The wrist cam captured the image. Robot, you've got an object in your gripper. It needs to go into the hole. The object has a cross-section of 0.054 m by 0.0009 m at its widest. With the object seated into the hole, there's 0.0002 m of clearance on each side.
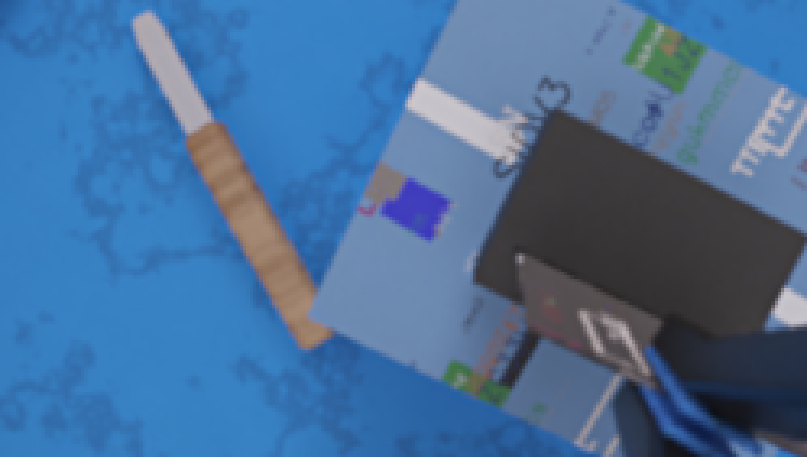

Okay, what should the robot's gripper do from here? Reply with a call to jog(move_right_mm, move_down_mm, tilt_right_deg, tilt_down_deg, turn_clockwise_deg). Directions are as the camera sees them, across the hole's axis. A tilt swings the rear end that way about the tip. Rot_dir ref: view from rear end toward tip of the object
jog(0.0, -0.1, 0, 0, 0)
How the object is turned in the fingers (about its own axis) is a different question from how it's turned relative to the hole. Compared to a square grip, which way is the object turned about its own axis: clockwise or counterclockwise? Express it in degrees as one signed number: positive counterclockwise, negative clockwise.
+6
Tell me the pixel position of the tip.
(623, 303)
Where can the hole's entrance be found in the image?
(623, 303)
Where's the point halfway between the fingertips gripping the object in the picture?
(672, 378)
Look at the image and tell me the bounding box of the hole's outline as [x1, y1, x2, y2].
[517, 249, 724, 354]
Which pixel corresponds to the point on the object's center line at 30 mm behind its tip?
(641, 330)
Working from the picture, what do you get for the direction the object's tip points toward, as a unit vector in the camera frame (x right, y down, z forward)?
[-0.05, -0.13, 0.99]
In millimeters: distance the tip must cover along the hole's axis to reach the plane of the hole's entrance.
Unclear from nearly end-on: probably 0 to 10 mm. A look from the side would help.
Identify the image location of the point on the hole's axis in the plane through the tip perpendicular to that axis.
(623, 303)
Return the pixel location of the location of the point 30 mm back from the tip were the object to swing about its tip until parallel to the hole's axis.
(641, 330)
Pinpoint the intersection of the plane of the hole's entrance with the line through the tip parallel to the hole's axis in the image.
(623, 303)
